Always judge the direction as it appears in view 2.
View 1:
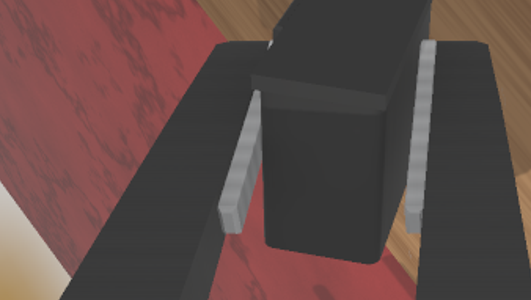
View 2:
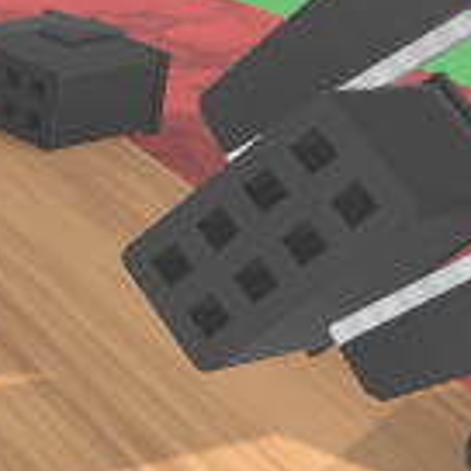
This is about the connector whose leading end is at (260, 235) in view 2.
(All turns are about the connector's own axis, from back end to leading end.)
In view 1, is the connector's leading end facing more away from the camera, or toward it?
away
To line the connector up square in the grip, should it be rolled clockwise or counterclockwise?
clockwise
